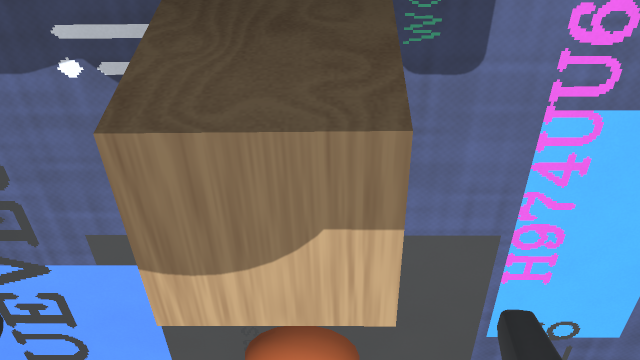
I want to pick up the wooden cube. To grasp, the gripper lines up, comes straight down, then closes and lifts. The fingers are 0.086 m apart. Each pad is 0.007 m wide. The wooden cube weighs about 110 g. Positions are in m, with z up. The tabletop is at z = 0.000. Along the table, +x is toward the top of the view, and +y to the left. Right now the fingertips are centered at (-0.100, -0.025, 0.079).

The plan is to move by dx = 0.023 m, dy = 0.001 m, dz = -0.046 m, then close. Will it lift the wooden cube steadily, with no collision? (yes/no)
yes
